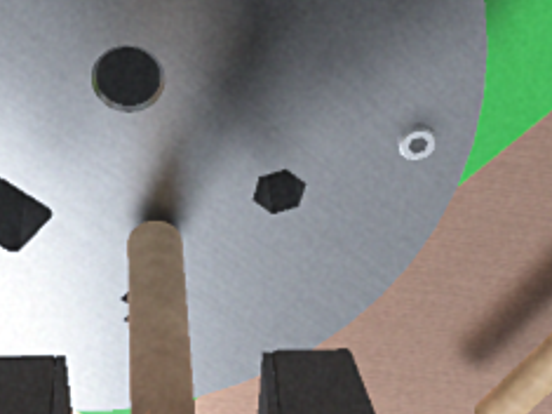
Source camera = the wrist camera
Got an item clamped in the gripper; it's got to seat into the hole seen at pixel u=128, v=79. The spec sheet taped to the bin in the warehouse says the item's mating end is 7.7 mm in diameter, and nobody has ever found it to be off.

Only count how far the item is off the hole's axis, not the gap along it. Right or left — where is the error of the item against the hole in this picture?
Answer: Right
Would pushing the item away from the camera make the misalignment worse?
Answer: Yes
